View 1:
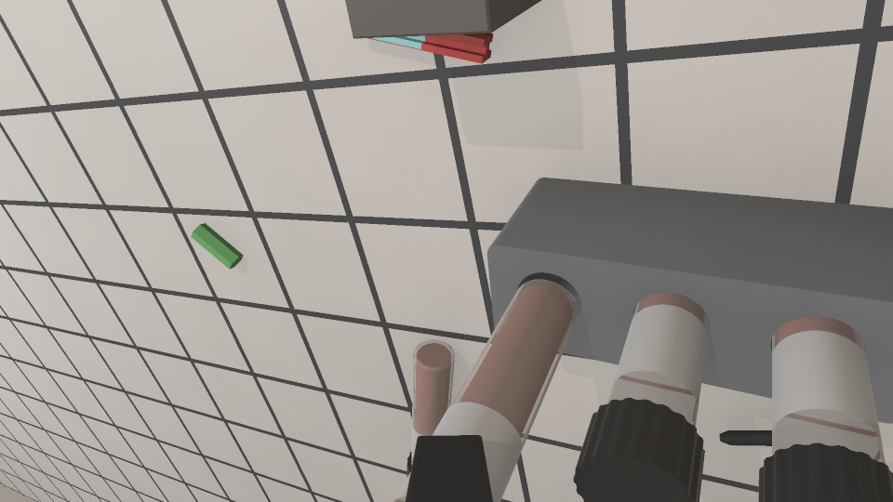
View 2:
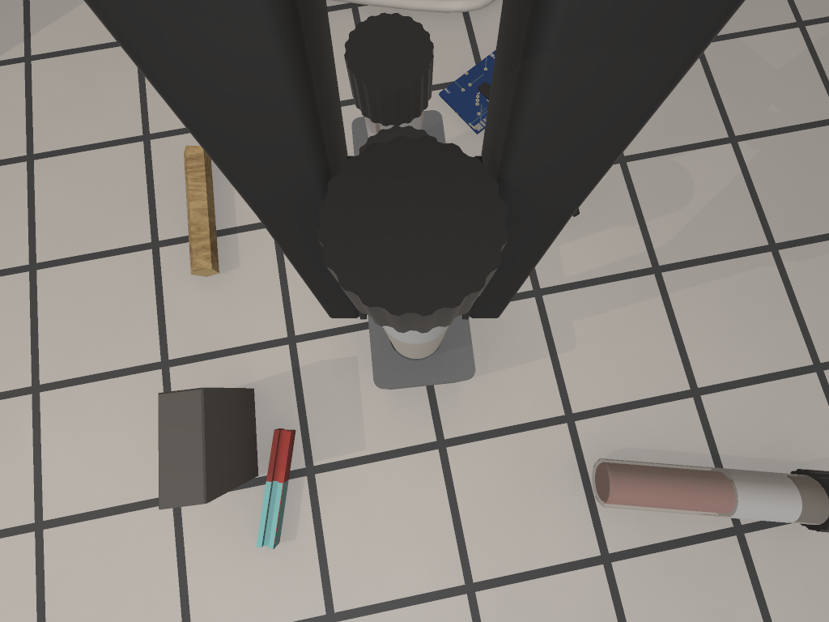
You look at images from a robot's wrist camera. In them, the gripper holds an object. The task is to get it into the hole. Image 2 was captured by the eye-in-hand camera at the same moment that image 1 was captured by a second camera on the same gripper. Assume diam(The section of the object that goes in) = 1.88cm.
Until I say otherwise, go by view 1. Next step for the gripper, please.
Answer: It's lined up and straight, so push it straight in.
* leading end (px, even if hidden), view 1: [547, 304]
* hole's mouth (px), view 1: [548, 300]
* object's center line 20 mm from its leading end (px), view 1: [524, 348]
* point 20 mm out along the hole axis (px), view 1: [526, 344]
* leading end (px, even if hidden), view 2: [416, 332]
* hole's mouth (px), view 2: [415, 333]
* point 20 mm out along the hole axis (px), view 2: [415, 325]
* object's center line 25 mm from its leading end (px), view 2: [415, 321]
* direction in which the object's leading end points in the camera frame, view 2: [0.01, 0.19, 0.98]
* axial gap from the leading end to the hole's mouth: 2 mm
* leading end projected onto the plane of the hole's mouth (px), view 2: [416, 333]
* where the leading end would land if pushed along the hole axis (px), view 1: [549, 300]
